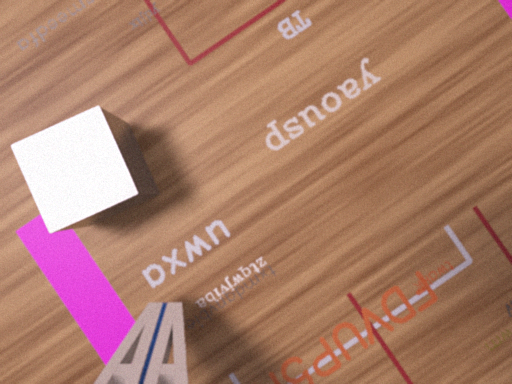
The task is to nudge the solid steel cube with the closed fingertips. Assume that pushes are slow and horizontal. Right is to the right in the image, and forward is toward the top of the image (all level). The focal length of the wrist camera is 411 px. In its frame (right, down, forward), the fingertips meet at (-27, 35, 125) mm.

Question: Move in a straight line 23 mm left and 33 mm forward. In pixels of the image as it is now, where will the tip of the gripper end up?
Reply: (90, 201)

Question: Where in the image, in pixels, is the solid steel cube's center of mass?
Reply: (93, 172)

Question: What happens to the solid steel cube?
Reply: It slides, and turns clockwise by about 25° (seen from above).

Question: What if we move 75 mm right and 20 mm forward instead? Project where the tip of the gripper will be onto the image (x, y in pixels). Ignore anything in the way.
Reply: (412, 244)
